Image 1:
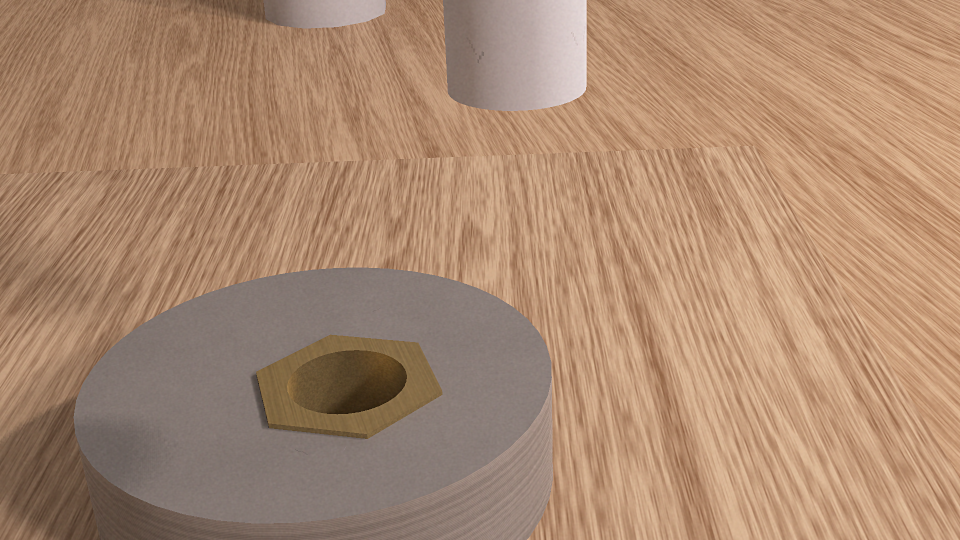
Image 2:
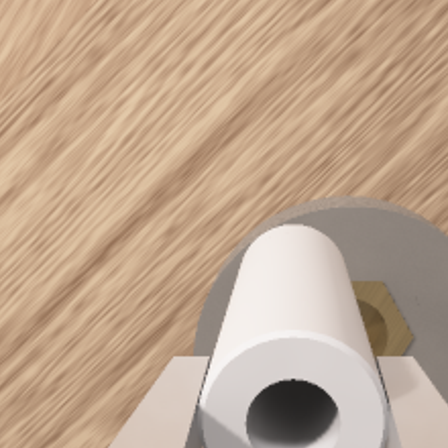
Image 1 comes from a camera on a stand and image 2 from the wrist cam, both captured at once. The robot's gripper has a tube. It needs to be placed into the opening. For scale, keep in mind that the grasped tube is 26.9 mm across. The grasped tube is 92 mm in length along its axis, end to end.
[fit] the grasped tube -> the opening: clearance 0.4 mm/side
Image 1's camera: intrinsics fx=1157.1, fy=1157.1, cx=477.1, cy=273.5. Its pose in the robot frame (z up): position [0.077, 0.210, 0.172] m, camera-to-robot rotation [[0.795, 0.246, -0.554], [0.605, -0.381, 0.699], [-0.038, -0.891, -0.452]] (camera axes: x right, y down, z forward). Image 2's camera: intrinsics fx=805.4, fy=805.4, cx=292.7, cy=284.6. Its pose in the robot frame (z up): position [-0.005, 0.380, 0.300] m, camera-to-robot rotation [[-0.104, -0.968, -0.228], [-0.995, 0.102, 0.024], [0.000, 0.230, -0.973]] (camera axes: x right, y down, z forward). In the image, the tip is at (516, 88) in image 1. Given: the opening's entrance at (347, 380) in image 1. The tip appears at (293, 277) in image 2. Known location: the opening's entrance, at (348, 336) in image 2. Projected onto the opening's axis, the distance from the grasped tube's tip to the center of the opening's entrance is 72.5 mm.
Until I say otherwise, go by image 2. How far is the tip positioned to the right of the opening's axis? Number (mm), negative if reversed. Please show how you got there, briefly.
Tip at (293, 277), opening at (348, 336)
Gap along the axis ≈ 72.5 mm
Pushed straight in, it lands at (293, 230)
Its miss has a component of 56.1 px to the left
Scale that way ≈ 2.91 px/mm
Offset = 56.1 / 2.91 = 19.3 mm
So: -19.3
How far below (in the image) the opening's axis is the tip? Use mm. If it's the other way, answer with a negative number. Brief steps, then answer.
Tip at (293, 277), opening at (348, 336)
Gap along the axis ≈ 72.5 mm
Pushed straight in, it lands at (293, 230)
Its miss has a component of 106.4 px toward the top of the picture
Scale that way ≈ 2.83 px/mm
Offset = 106.4 / 2.83 = 37.6 mm
So: -37.6
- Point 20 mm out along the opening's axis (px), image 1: (339, 304)
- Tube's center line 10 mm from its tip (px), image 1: (515, 37)
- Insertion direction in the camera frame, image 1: [0.04, 0.89, 0.45]
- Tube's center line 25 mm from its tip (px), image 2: (293, 302)
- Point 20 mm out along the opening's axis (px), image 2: (352, 354)
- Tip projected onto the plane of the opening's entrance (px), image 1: (524, 402)
